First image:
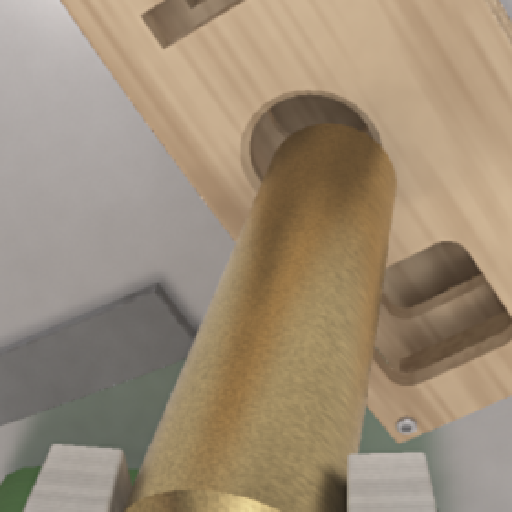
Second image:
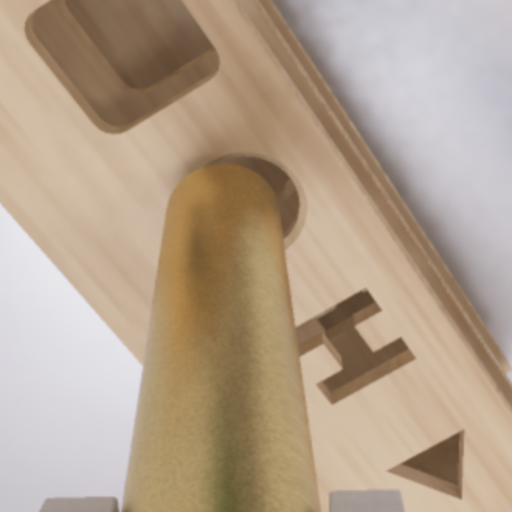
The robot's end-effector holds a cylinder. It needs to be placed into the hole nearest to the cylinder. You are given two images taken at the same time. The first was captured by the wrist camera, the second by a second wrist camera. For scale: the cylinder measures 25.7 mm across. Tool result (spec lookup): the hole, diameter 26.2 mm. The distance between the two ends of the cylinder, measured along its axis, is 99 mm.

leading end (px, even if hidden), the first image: (333, 177)
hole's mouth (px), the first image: (311, 156)
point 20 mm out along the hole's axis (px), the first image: (303, 204)
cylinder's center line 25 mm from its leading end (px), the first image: (315, 242)
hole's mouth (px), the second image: (245, 209)
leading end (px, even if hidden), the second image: (223, 211)
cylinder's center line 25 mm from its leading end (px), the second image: (222, 269)
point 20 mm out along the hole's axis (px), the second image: (240, 253)
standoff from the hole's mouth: 4.8 mm
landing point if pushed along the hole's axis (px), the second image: (224, 201)
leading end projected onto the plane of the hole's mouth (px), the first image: (334, 166)

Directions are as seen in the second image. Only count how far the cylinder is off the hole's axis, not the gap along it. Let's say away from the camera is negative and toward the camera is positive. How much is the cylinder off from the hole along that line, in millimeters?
+1.5 mm

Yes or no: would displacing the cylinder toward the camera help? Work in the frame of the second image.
No

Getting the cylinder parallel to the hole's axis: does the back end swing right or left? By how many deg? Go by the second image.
4 deg left

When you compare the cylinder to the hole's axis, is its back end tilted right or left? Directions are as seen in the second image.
right
